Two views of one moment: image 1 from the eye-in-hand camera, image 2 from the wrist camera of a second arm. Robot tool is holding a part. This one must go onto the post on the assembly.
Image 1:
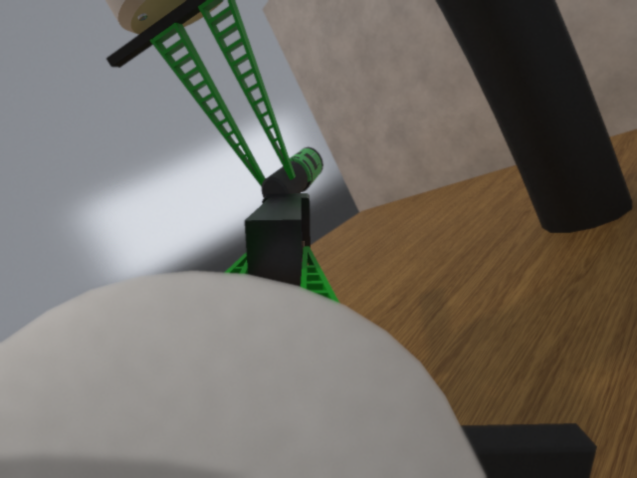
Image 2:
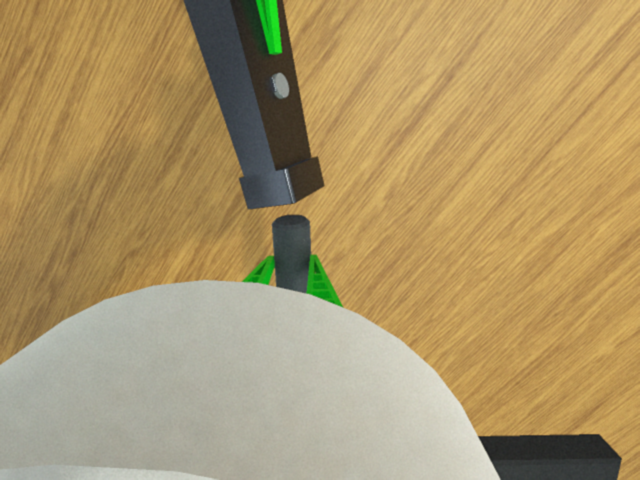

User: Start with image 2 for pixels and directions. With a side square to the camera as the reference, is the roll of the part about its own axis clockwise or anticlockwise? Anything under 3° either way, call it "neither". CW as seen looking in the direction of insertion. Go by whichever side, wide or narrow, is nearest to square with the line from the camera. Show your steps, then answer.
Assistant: Across its leading end, its midline runs from (265, 200) to (311, 194)
Square to the camera, that would run from (260, 204) to (314, 190)
So it's rolled about 33° clockwise
Answer: clockwise
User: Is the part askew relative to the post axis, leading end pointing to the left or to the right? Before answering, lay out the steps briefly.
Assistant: Leading end at (287, 197)
50 mm back along its center line: (260, 89)
If it were straight, that would be at (281, 86)
The difference has a component of 21.7 px to the left
At about 2.25 px/mm, that's 21.7 / 2.25 = 9.6 mm
Its tail end leans asin(9.6 / 50) = 11° that way, so its leading end points to the right
Answer: right
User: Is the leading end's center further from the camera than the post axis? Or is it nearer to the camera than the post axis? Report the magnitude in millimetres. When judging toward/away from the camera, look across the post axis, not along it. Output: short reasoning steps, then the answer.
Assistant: Image 2: leading end at (287, 197), post at (290, 219)
Image 1: leading end at (288, 220), post at (275, 195)
Let g be the gap along the axis, d the offset away from image 2's camera, and s the offset to the right in image 2
s ≈ -0.9 mm
In image 2 it looks 10.7 mm out along the axis: 0.97 g + 0.24 d = 10.7
In image 1 it looks 16.5 mm across the axis (down is positive): 0.98 d - 0.19 s = 16.5
Solving: g = 6.9 mm, d = 16.7 mm
Answer: further, 16.7 mm
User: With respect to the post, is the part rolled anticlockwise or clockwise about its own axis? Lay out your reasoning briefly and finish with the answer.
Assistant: Across its leading end, its midline runs from (265, 200) to (311, 194)
Matched to the post, that would run from (260, 203) to (314, 191)
So it's rolled about 26° clockwise
Answer: clockwise
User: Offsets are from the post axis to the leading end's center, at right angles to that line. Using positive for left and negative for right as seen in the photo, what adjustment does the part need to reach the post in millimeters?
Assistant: -0.9 mm
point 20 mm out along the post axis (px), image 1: (266, 203)
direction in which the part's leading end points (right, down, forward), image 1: [-0.01, -0.28, 0.96]
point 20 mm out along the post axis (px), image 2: (288, 174)
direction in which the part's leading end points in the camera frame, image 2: [0.23, 0.93, 0.29]
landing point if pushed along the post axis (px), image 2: (288, 211)
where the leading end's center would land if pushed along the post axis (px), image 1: (290, 216)
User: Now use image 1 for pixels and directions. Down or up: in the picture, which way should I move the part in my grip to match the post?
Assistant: up
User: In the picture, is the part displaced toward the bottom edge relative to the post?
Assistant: Yes
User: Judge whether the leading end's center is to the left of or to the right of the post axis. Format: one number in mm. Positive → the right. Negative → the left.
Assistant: 9.6
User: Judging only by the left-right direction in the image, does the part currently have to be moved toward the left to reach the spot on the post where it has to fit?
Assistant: Yes
